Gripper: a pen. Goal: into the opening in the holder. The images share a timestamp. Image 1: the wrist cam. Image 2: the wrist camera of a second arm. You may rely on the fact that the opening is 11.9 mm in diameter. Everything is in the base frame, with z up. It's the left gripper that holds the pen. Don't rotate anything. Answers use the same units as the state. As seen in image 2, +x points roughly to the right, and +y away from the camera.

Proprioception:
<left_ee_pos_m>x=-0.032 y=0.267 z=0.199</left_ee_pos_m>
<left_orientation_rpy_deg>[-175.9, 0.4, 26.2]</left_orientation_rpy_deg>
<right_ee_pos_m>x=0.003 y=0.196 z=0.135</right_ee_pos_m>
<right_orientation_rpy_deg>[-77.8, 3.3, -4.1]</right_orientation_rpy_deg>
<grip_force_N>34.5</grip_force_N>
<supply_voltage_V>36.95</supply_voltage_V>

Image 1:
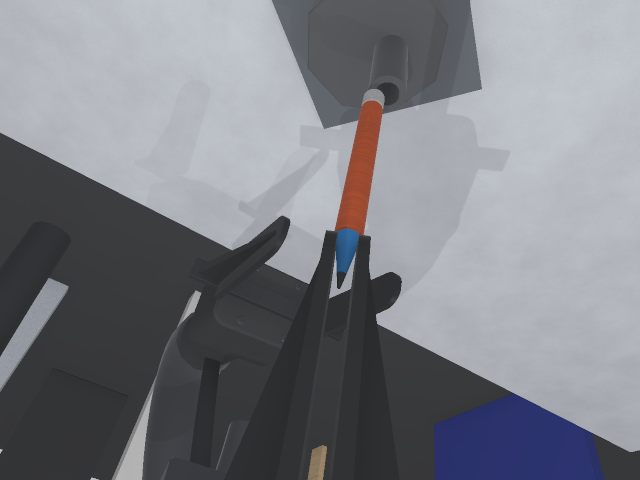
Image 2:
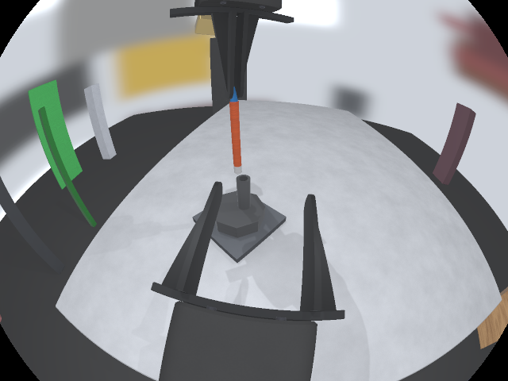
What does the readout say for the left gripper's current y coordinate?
0.267 m
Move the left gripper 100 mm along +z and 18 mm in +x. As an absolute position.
x=-0.014 y=0.267 z=0.299
